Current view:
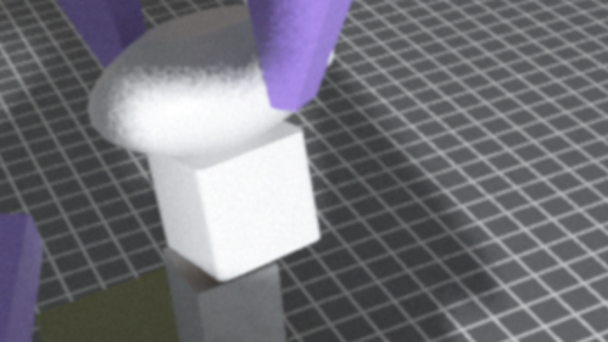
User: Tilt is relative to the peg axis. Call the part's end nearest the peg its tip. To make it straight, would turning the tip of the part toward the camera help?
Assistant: No
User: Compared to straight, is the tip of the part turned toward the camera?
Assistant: Yes
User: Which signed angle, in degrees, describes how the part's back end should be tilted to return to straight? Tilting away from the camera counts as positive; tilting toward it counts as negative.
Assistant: -9°
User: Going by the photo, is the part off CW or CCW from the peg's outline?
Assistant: It's off 7° CCW.
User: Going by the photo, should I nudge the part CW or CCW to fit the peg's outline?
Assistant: Nudge it 7° CW.
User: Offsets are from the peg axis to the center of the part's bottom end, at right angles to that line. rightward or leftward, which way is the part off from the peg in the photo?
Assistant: rightward
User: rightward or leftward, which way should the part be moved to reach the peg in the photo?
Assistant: leftward
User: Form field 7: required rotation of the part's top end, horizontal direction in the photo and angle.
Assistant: Right, 3°
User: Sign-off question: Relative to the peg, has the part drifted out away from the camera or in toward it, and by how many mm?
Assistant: In toward the camera, 4 mm
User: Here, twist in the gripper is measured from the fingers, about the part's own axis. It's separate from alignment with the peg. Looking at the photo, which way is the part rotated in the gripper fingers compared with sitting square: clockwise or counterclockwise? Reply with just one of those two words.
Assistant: clockwise
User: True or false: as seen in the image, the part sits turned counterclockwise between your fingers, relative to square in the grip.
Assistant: False
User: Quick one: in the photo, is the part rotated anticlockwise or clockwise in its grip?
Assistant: It's rotated clockwise in its grip.
